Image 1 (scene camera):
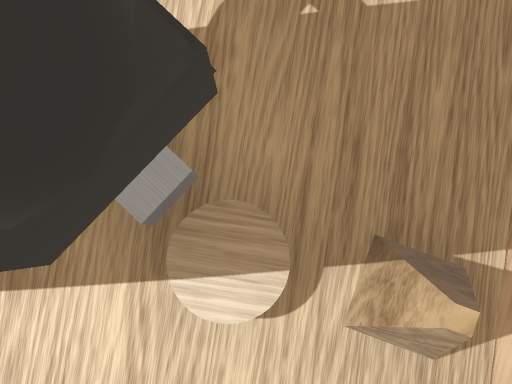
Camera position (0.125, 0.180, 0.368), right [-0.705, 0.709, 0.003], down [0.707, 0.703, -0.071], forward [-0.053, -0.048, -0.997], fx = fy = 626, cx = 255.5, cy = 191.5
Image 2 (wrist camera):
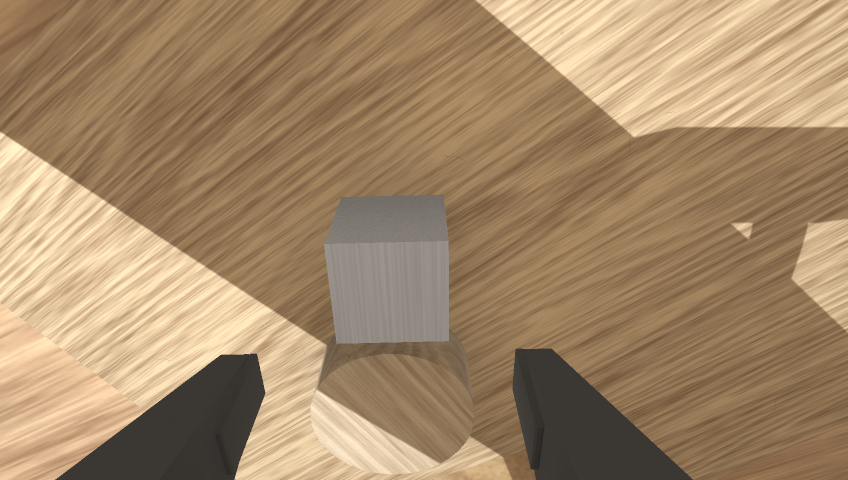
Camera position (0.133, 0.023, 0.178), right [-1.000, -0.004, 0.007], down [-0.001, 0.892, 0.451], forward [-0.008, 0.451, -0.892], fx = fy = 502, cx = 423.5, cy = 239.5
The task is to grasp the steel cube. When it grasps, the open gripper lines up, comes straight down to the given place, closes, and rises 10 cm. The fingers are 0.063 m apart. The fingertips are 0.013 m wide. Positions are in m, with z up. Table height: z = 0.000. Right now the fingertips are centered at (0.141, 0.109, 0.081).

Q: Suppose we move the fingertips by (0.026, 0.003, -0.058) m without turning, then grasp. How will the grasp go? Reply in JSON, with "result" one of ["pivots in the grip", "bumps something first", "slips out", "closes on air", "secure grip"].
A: {"result": "bumps something first"}

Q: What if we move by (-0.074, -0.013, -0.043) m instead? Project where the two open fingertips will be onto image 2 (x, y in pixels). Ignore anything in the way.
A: (528, 248) and (727, 244)
